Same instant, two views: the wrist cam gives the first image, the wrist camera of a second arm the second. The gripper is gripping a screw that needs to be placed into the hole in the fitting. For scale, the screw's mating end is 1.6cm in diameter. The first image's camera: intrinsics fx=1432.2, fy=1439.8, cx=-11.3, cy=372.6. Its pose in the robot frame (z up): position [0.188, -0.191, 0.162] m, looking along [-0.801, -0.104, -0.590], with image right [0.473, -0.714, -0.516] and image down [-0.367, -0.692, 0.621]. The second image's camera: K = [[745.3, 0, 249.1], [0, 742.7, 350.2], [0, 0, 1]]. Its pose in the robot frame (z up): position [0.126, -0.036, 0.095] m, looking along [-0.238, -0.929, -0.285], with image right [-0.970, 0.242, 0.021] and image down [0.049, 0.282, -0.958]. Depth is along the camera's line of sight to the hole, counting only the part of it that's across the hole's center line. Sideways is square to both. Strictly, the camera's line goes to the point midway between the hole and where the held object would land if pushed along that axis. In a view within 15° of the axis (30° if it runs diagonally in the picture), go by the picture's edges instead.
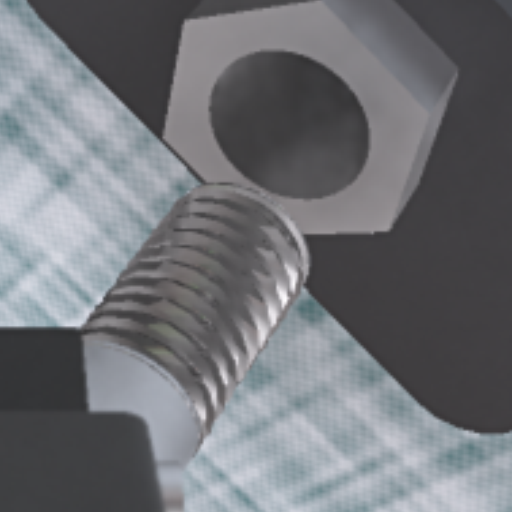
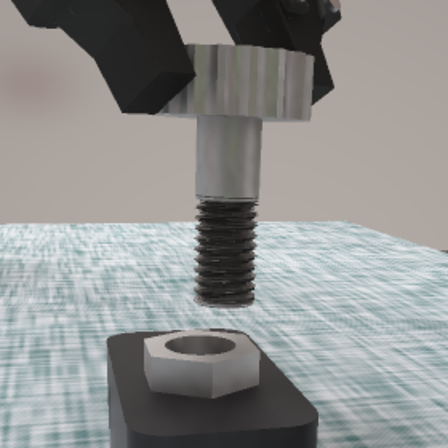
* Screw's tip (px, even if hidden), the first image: (241, 242)
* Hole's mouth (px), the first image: (287, 127)
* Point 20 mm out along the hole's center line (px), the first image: (204, 237)
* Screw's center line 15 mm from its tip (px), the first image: (176, 333)
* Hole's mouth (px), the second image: (200, 344)
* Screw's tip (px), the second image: (224, 302)
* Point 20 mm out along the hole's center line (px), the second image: (200, 264)
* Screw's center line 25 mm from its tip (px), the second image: (227, 201)
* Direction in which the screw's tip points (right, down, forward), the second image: [-0.04, 0.96, 0.27]
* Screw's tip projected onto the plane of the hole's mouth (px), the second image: (223, 338)
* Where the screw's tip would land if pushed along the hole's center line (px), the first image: (277, 191)
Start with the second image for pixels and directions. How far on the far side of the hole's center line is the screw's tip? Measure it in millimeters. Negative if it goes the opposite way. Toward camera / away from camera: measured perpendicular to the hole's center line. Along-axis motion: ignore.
6.1
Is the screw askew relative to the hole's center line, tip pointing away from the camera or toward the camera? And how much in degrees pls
Toward, 1°
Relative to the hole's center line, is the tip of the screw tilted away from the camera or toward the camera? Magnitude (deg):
Toward, 1°
